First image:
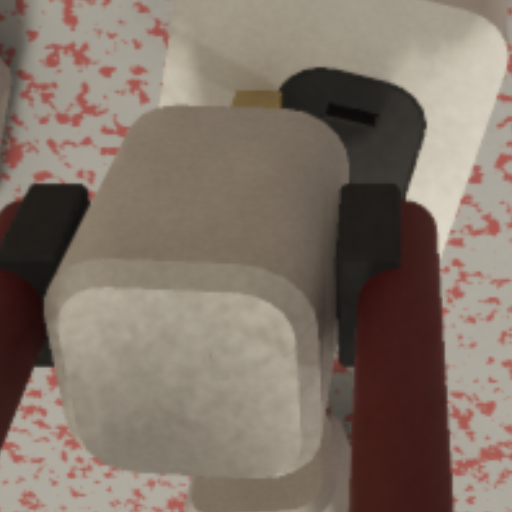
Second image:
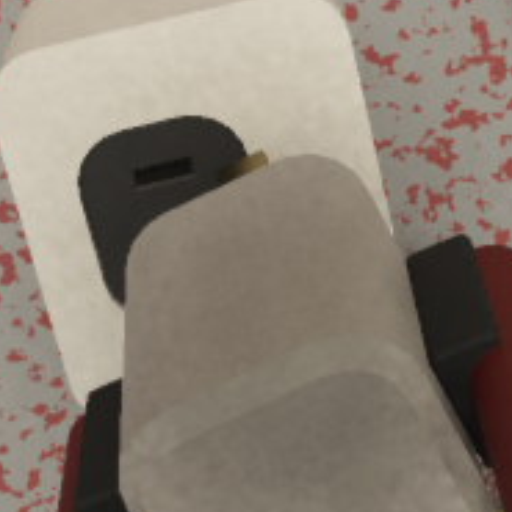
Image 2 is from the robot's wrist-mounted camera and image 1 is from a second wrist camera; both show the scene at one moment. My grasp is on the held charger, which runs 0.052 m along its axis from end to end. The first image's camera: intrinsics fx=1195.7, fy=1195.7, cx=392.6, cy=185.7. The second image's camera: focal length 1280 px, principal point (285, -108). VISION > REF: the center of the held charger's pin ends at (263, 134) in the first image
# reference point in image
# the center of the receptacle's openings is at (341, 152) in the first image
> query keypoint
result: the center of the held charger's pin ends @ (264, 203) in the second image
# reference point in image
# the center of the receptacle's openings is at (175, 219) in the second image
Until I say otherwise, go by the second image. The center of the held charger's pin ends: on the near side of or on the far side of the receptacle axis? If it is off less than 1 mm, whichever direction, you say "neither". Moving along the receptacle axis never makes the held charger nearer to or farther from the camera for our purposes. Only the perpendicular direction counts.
Near side

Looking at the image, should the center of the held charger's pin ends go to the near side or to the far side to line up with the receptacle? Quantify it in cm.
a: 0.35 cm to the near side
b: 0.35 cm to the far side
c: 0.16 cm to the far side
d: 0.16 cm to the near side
c

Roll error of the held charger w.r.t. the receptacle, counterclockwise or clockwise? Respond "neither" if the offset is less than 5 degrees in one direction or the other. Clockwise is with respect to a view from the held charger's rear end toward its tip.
Counterclockwise

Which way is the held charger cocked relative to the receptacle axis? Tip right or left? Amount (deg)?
Left, 1.0 degrees

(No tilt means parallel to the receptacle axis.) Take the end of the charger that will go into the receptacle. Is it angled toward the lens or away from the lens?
Toward the lens

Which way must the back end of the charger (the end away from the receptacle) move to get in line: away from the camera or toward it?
Toward it
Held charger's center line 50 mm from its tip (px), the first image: (186, 375)
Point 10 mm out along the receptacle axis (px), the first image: (332, 195)
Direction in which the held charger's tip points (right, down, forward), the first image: [0.07, -0.54, 0.84]
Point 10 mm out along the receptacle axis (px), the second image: (174, 259)
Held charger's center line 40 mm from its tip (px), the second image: (299, 423)
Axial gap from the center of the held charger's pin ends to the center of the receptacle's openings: 0.07 cm
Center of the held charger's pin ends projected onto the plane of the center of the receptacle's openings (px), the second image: (264, 201)
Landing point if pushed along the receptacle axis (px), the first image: (263, 131)
